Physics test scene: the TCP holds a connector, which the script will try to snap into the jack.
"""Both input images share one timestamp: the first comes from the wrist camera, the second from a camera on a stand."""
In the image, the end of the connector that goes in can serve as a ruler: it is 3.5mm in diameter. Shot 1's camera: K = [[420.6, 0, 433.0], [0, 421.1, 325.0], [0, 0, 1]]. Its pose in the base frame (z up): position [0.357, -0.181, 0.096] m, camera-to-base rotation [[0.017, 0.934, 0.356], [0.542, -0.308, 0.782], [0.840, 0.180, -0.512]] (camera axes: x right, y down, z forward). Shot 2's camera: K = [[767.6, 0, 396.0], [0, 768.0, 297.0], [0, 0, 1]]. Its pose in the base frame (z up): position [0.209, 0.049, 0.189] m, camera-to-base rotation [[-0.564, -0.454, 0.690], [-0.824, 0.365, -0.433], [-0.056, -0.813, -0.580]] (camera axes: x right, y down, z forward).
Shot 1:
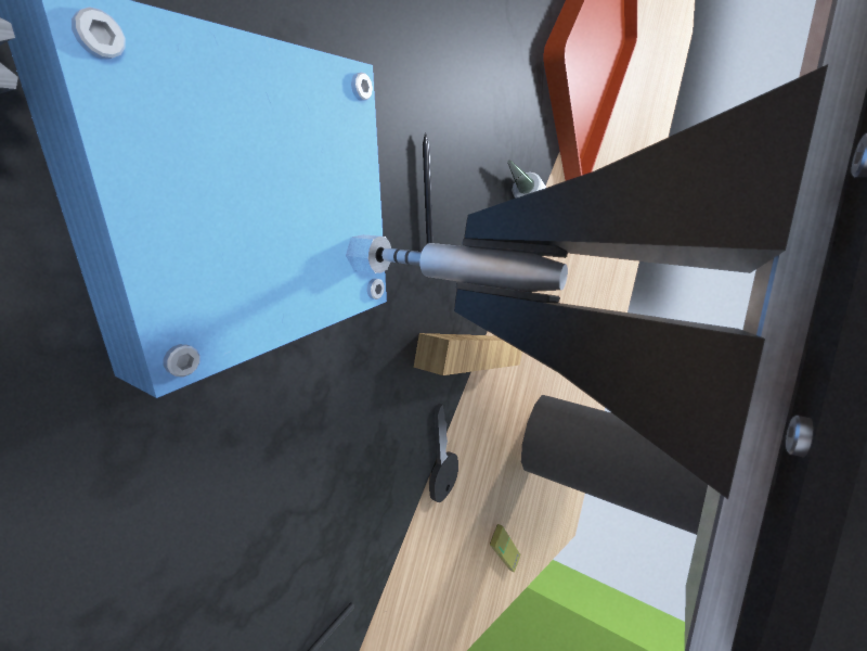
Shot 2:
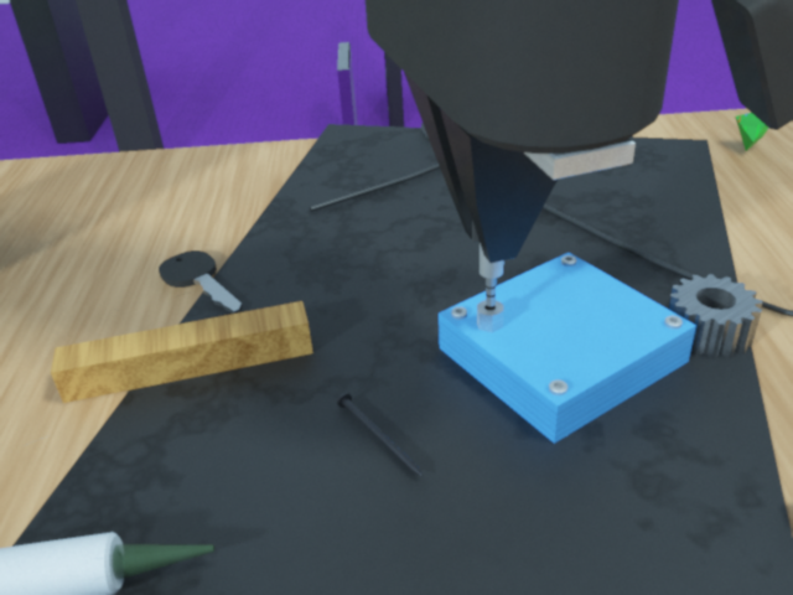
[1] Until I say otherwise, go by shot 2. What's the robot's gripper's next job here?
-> It's lined up and straight, so push it straight in.
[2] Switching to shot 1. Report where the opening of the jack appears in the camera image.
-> (380, 254)
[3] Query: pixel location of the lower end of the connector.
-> (384, 254)
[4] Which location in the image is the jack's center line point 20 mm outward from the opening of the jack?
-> (445, 262)
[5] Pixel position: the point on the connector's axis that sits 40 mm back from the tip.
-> (531, 273)
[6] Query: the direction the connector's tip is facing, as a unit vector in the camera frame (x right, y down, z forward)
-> [-0.84, -0.19, 0.51]
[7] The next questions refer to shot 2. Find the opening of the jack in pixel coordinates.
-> (490, 307)
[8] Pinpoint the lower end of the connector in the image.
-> (490, 304)
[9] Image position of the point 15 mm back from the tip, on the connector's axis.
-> (491, 269)
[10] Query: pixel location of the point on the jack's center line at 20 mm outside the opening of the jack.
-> (491, 260)
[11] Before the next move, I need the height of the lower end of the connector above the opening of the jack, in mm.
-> 1.5 mm
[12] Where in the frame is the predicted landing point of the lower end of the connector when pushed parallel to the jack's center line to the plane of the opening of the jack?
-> (490, 307)
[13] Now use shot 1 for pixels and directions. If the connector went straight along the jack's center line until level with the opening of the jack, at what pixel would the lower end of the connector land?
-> (380, 253)
